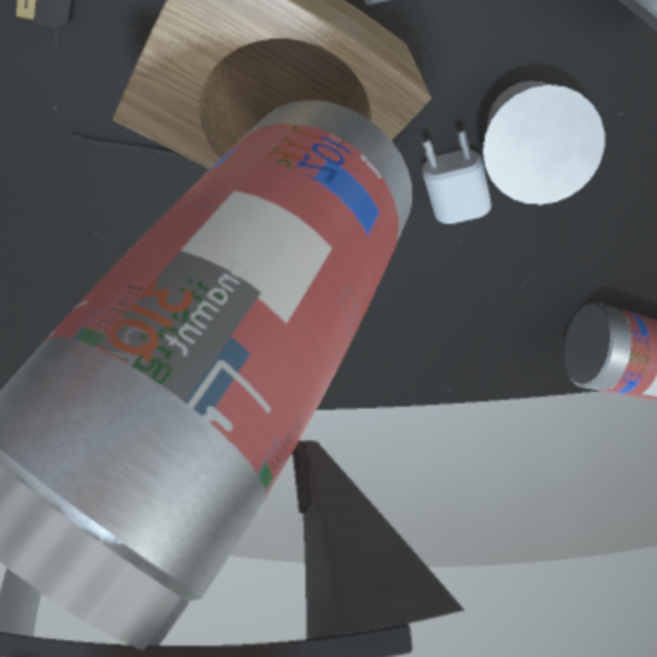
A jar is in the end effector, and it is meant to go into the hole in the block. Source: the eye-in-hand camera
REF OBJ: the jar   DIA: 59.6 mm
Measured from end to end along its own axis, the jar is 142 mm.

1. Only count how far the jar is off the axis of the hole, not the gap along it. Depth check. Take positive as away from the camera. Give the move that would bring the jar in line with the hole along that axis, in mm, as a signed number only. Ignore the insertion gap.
-7.7

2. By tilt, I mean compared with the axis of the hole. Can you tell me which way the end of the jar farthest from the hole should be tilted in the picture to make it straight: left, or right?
Right

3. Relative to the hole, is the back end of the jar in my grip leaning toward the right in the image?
No

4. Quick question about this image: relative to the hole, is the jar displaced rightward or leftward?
It's displaced rightward.

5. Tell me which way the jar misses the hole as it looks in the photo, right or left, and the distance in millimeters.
Right, 17.2 millimeters
